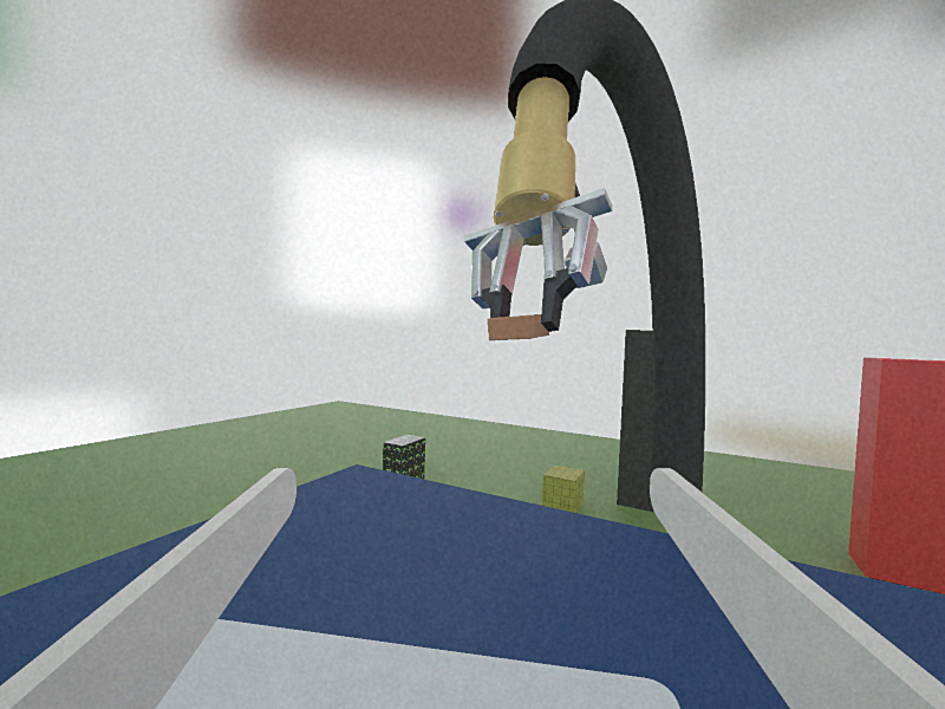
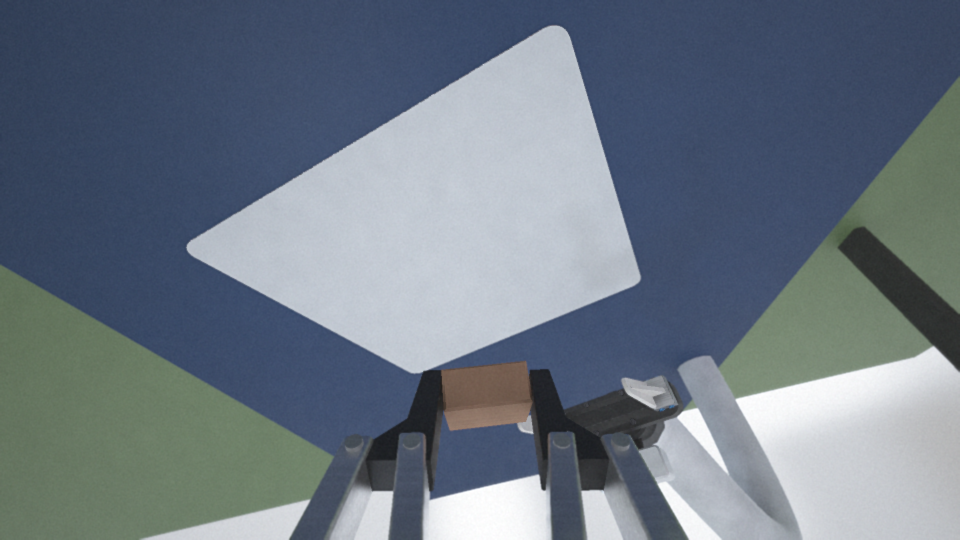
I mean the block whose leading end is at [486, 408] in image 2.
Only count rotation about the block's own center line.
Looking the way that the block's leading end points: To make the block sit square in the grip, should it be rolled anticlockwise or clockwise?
clockwise
